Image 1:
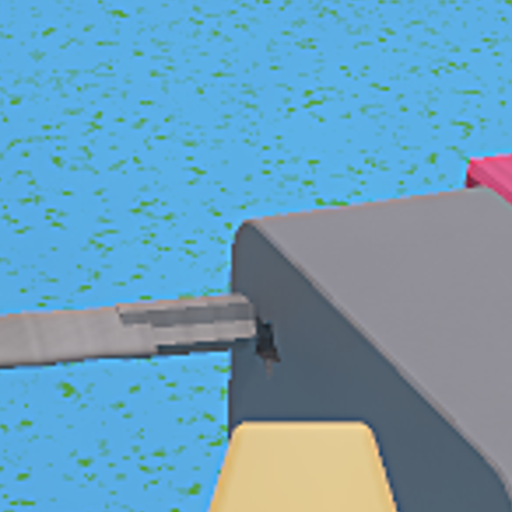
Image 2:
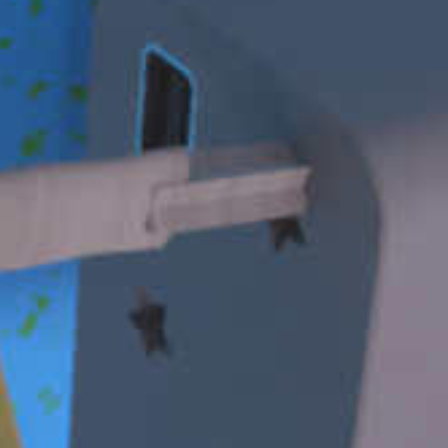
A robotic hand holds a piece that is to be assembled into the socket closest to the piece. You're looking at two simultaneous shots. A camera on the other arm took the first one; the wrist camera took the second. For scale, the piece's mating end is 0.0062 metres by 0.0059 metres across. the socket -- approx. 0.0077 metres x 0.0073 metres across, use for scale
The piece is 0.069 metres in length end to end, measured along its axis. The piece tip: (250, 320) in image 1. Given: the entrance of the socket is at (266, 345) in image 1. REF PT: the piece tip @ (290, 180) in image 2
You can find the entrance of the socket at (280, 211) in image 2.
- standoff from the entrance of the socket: 0 mm
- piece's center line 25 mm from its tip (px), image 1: (25, 339)
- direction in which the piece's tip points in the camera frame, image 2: [0.89, -0.12, 0.44]
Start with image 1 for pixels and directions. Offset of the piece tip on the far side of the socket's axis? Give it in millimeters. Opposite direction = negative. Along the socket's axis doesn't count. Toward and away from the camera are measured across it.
+3
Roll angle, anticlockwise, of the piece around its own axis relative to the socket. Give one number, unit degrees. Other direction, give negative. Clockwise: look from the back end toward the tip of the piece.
-8
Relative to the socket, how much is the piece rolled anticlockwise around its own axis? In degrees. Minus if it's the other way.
-8
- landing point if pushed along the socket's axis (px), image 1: (254, 319)
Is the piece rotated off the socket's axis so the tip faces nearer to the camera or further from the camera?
nearer
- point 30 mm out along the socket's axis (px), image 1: (1, 387)
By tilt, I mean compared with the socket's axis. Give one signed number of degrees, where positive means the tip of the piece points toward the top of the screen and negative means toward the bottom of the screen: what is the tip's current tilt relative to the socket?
-4
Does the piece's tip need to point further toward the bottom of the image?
No
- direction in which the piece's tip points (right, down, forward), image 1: [0.96, -0.13, 0.25]
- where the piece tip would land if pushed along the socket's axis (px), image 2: (295, 179)
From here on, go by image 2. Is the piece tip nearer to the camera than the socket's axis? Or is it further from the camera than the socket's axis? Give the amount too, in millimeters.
nearer, 3 mm
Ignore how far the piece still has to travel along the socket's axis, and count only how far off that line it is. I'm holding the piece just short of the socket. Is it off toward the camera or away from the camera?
It's off toward the camera.
